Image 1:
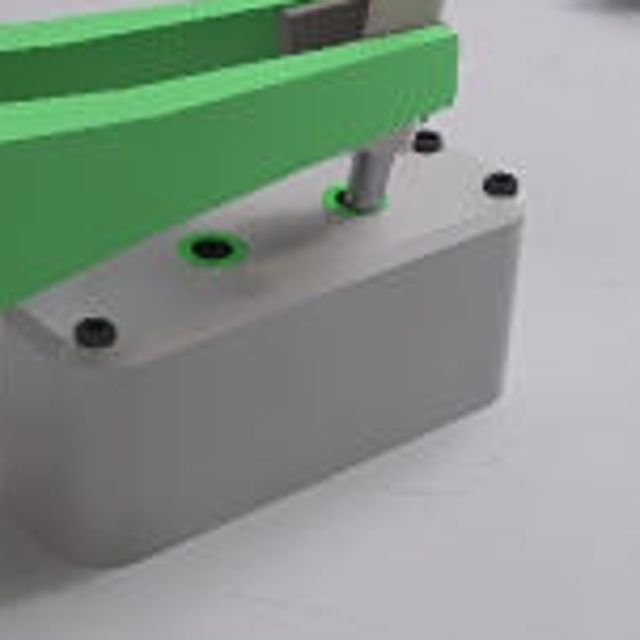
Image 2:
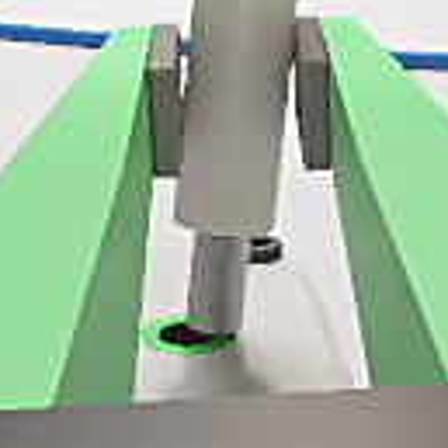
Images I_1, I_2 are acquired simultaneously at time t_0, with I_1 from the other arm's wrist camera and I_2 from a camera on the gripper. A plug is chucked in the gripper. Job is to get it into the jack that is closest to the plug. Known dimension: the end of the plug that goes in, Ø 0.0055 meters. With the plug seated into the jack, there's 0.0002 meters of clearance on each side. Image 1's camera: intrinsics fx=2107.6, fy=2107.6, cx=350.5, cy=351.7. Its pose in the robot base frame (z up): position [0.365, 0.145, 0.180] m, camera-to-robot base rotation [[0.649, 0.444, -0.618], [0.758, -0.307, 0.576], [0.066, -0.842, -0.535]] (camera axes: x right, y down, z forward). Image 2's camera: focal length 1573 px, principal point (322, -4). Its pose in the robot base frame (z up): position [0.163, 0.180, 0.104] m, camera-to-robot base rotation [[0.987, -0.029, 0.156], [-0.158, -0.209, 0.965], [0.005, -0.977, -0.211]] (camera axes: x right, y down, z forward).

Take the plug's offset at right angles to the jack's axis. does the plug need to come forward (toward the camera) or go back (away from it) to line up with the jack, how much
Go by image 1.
back, 2.2 mm
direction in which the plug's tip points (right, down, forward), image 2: [-0.10, 0.99, 0.13]
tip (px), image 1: (362, 204)
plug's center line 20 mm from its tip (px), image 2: (232, 130)
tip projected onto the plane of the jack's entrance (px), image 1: (362, 207)
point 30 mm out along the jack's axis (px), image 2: (183, 33)
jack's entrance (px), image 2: (188, 334)
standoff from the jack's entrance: 0.4 mm
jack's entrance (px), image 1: (355, 199)
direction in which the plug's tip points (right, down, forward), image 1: [-0.19, 0.81, 0.56]
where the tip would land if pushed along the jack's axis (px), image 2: (213, 335)
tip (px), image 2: (213, 332)
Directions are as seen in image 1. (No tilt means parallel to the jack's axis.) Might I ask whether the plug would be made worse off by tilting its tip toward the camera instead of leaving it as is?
No
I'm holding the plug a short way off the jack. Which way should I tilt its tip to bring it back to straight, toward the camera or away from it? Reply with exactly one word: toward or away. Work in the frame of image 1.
toward
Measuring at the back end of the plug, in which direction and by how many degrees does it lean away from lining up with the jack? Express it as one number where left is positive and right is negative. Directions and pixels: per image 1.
-7°
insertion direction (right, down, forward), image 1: [-0.07, 0.84, 0.54]
